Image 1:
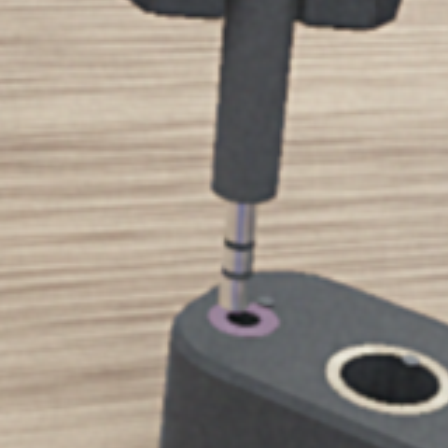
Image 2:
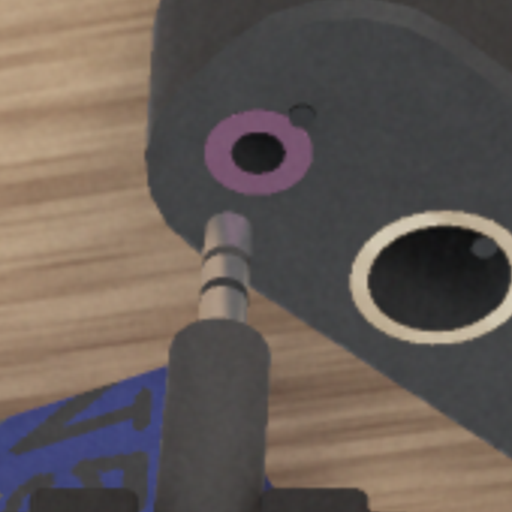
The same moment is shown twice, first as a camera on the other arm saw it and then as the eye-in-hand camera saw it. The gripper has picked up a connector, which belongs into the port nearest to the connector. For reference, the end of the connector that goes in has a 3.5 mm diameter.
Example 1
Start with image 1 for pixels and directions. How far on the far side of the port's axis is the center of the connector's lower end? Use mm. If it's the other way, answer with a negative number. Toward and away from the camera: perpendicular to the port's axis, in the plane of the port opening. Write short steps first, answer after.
Image 1: leading end at (234, 307), port at (243, 319)
Image 2: leading end at (229, 225), port at (258, 152)
Let g be the gap along the axis, d the offset away from image 1's camera, and s the offset to the right in image 1
s ≈ -1.2 mm
In image 1 it looks 1.2 mm out along the axis: 0.88 g + 0.48 d = 1.2
In image 2 it looks 5.5 mm out along the axis: 0.63 g - 0.76 d + 0.17 s = 5.5
Solving: g = 3.8 mm, d = -4.4 mm
Answer: -4.4

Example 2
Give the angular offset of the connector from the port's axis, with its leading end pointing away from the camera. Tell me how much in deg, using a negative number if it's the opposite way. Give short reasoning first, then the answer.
If it were straight, the connector would be seen about 62° from end-on
It's seen about 61° from end-on
Its back end leans 62 - 61 = 1° nearer to the camera, so its leading end points further from the camera
Answer: +1

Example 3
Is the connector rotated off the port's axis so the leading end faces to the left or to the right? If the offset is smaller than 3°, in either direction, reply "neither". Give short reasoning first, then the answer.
Leading end at (234, 307)
30 mm back along its center line: (257, 38)
If it were straight, that would be at (268, 38)
The difference has a component of 10.6 px to the left
At about 10.08 px/mm, that's 10.6 / 10.08 = 1.1 mm
Its back end leans asin(1.1 / 30) = 2° that way, so its leading end points to the right
Answer: neither

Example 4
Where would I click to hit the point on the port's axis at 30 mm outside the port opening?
(277, 61)

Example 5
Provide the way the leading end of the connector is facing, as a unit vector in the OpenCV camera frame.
[-0.06, 0.78, 0.63]

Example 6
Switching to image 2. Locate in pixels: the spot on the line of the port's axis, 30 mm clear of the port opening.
(257, 441)

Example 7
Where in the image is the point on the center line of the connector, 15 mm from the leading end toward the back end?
(219, 364)

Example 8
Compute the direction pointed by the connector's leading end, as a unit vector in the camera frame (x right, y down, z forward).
[0.07, -0.70, 0.71]

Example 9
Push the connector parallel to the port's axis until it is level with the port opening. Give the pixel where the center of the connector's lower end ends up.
(229, 194)

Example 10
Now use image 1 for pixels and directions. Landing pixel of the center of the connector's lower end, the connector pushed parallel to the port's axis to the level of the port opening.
(230, 336)

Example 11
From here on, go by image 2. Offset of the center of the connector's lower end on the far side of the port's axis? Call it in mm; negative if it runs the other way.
+4.0

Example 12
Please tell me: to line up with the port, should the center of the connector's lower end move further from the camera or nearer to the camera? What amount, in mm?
4.0 mm nearer
